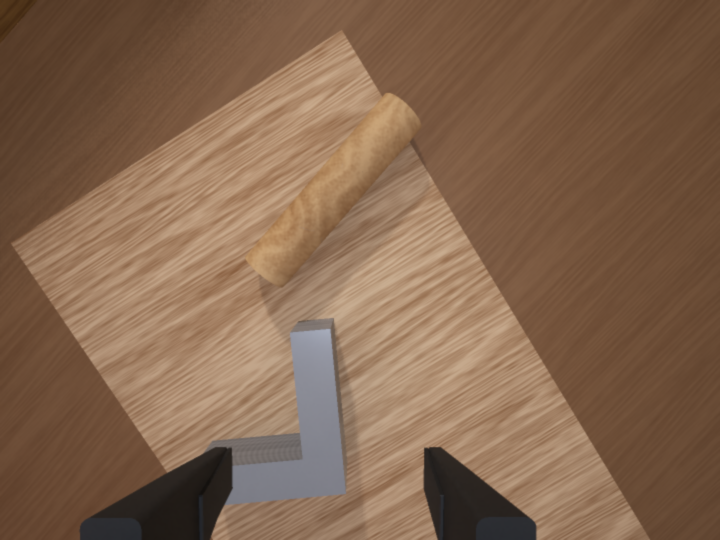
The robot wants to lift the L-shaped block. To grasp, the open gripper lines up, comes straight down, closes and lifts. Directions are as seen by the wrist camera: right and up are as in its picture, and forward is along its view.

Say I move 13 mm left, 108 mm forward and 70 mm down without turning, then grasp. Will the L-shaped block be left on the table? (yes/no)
yes

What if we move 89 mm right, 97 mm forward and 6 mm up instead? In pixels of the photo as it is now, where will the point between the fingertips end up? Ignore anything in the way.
[487, 379]

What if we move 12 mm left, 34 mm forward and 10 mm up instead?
[307, 407]
